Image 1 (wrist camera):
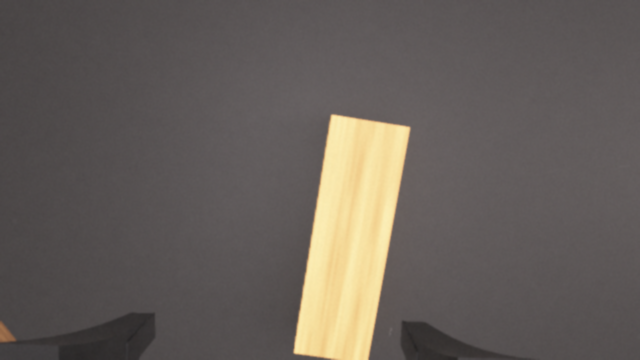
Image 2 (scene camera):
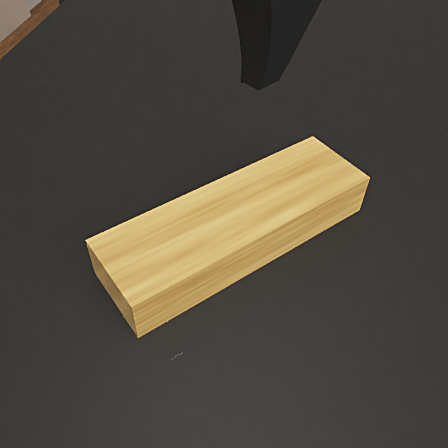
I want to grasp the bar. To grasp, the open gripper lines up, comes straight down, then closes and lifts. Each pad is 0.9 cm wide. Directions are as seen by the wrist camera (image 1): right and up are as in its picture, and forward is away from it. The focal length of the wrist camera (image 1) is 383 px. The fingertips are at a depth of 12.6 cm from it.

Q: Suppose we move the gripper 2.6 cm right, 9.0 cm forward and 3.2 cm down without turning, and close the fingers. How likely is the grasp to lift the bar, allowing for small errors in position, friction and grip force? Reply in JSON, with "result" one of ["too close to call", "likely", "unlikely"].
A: {"result": "likely"}

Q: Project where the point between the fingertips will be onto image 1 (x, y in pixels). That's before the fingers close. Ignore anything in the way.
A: (341, 323)

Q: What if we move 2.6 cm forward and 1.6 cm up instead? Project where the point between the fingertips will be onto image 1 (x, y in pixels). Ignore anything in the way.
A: (285, 262)

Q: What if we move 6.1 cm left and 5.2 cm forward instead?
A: (158, 285)

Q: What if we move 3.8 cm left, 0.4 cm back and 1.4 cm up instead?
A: (159, 288)

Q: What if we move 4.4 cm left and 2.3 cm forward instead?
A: (173, 305)
